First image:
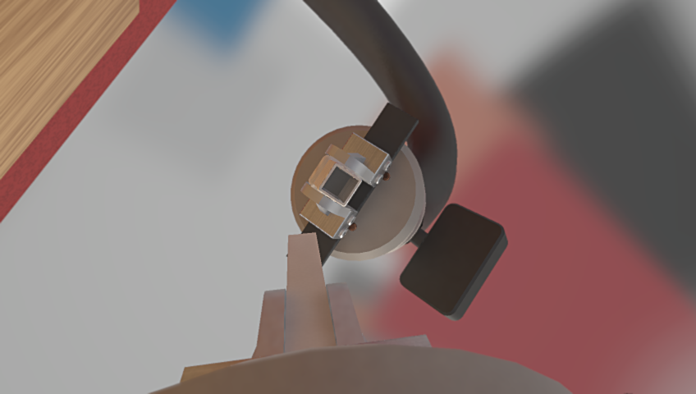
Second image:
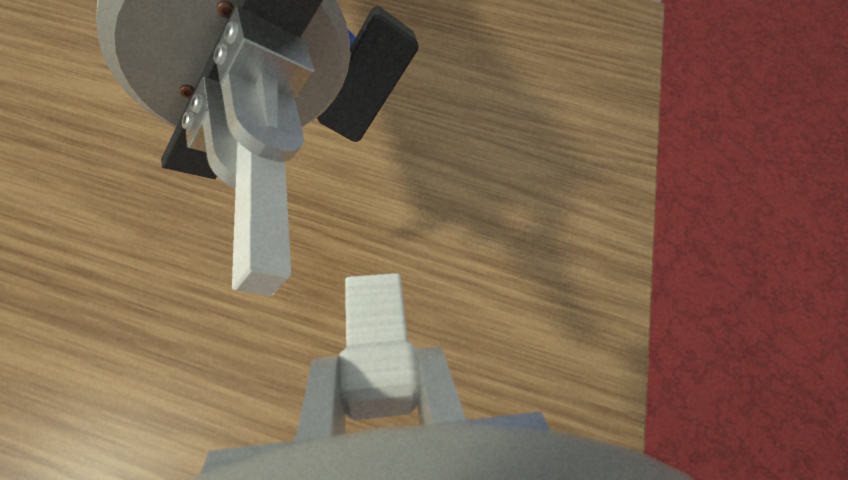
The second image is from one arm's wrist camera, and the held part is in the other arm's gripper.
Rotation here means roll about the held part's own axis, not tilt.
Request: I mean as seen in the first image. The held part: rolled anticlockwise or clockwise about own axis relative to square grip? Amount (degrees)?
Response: 0.0°
